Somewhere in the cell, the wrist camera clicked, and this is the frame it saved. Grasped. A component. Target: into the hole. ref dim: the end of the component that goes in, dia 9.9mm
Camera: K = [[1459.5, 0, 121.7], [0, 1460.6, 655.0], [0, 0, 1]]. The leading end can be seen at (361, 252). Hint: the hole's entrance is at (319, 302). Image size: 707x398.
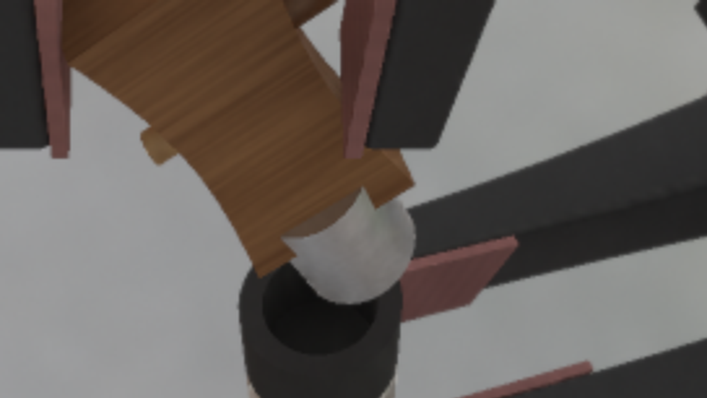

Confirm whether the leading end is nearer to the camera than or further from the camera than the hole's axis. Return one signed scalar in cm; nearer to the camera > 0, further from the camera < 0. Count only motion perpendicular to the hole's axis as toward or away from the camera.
0.0
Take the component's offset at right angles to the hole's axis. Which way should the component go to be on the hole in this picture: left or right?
left
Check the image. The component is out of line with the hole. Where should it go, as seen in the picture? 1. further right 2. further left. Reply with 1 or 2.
2
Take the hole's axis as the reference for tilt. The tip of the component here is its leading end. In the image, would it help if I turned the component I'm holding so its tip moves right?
No
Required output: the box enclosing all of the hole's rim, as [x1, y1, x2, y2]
[262, 251, 378, 355]
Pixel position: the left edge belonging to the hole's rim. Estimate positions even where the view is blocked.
(262, 304)
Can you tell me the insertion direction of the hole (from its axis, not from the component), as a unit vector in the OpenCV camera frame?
[0.14, 0.28, 0.95]
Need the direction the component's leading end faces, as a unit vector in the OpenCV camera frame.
[0.49, 0.25, 0.83]
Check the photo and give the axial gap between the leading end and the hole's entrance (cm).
0.9 cm
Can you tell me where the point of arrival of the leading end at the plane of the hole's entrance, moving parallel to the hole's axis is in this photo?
(359, 303)
